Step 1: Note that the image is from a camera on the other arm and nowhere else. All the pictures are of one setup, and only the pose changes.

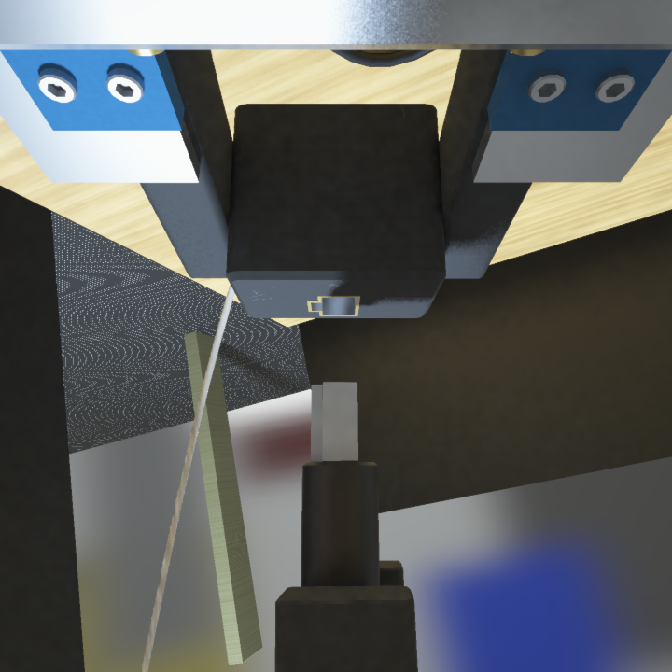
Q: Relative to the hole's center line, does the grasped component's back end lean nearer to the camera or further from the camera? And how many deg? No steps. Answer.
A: further, 0.1°
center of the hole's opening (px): (338, 306)

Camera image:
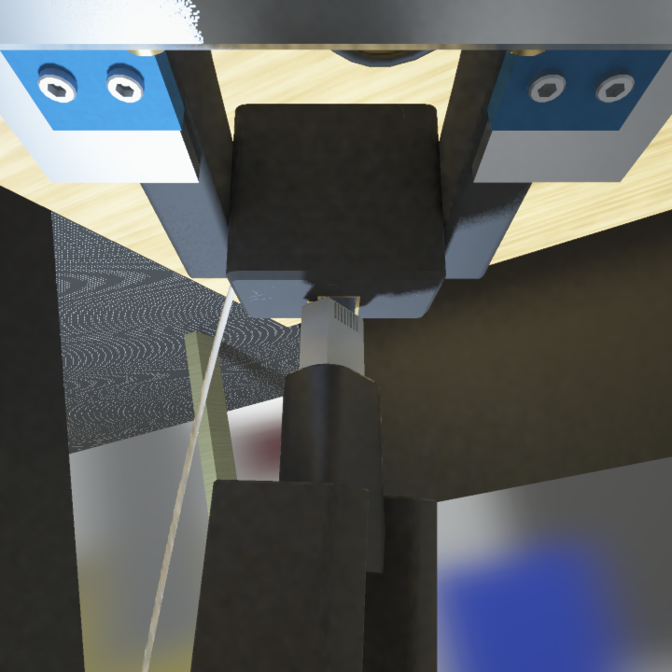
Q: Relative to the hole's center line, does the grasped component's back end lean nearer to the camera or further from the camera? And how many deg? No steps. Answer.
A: nearer, 11.2°
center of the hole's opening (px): (338, 306)

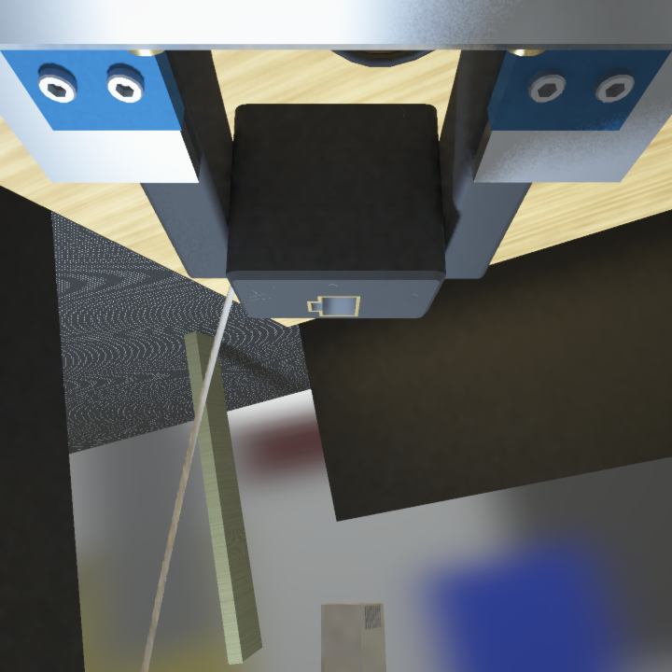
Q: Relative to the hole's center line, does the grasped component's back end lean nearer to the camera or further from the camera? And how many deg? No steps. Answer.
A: nearer, 10.3°
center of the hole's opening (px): (338, 306)

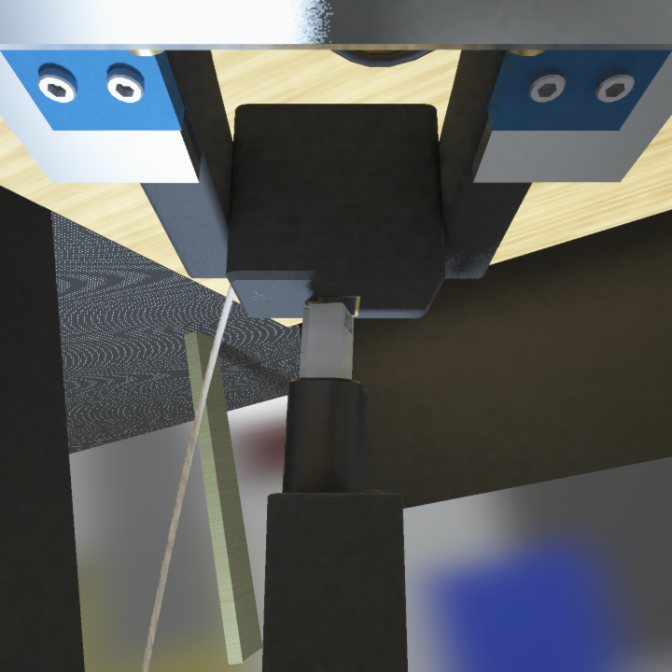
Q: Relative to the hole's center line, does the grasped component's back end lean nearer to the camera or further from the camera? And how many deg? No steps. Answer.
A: further, 2.0°
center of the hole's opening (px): (338, 306)

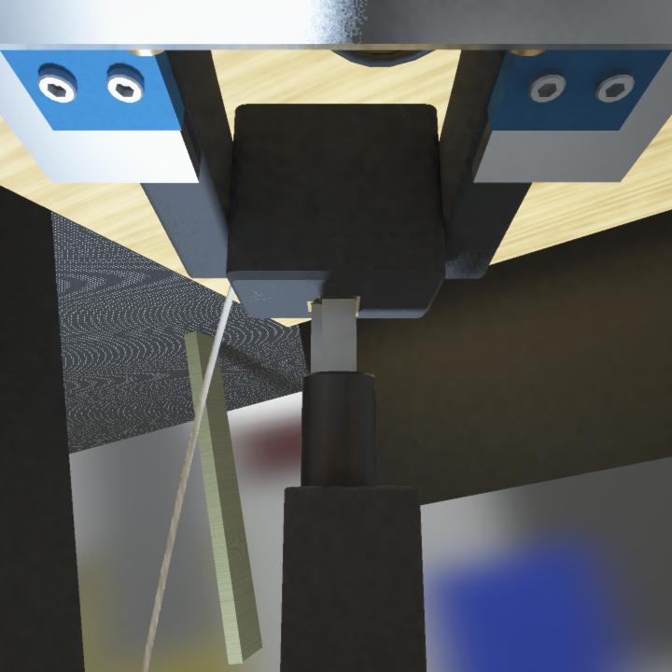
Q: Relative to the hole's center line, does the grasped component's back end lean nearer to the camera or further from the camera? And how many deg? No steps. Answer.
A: 0.0°
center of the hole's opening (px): (338, 306)
